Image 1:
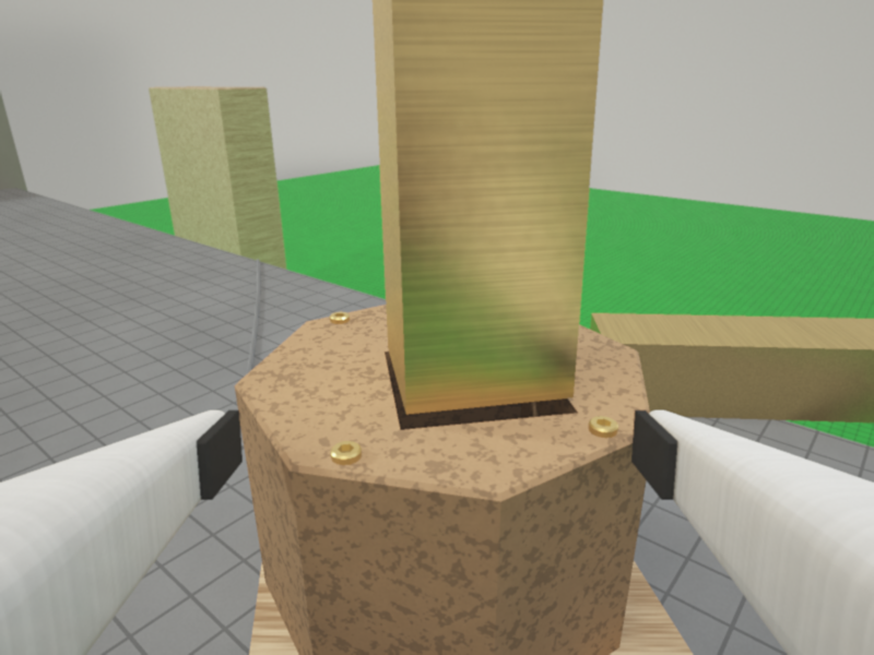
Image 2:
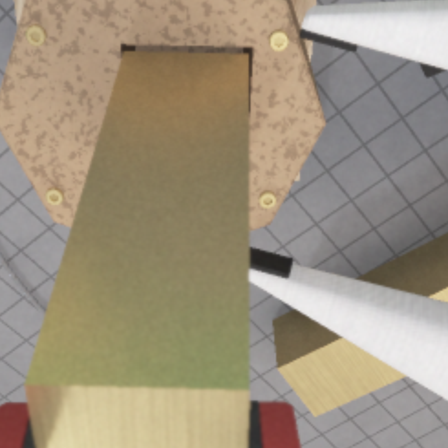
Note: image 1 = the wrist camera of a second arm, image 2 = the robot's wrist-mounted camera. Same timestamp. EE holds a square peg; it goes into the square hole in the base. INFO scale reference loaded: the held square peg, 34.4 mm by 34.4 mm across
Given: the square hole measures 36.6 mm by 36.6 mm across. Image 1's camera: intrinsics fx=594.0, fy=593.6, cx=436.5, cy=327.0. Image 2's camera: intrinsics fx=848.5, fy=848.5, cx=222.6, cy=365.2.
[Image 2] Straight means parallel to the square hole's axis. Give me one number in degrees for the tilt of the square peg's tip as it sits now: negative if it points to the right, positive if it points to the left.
-2°
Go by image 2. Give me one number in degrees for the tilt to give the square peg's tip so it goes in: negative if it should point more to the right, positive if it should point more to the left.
+2°
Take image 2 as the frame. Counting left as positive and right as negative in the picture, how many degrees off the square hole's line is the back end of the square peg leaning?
2°
